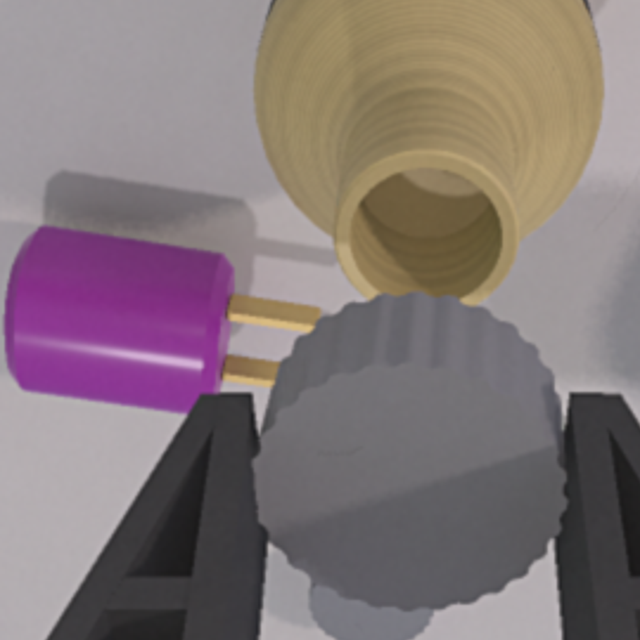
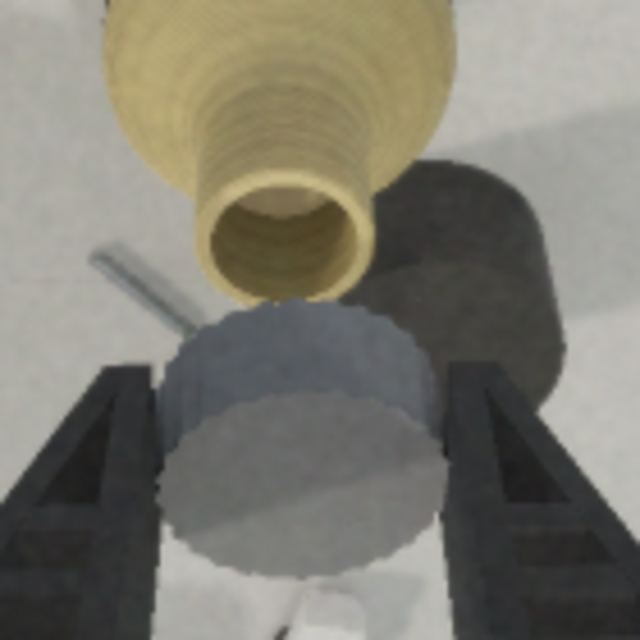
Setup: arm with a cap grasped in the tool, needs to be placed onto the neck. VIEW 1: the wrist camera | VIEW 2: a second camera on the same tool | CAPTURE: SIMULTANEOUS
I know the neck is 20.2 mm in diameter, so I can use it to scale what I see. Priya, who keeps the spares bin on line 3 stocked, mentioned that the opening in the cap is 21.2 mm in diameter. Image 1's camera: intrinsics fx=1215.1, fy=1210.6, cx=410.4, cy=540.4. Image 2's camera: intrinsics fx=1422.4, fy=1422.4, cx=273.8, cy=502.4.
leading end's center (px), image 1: (415, 421)
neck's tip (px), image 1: (425, 240)
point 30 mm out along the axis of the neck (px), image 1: (423, 403)
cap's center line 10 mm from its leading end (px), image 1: (409, 487)
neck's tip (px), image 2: (284, 245)
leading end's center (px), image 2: (296, 402)
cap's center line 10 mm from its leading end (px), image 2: (302, 481)
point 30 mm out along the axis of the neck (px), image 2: (289, 441)
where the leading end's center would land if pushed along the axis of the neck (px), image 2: (290, 220)
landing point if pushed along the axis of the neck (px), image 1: (419, 268)
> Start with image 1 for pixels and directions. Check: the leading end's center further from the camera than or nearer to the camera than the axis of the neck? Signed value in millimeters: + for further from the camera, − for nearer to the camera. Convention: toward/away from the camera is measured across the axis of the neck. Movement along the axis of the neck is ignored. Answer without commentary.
3
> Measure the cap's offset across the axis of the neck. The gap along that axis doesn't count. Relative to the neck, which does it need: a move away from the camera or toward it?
toward
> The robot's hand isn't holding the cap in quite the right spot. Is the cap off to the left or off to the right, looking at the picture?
It's off to the left.
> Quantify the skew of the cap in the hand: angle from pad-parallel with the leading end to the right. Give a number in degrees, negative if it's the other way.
3
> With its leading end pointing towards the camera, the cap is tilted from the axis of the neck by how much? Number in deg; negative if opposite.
-2
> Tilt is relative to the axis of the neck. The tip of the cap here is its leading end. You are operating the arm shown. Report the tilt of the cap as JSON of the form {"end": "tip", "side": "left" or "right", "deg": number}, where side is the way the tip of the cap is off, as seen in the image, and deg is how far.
{"end": "tip", "side": "right", "deg": 2}
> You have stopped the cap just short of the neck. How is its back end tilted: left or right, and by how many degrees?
Left, 2°
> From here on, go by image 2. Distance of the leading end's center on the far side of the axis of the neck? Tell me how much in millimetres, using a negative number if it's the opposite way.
-3
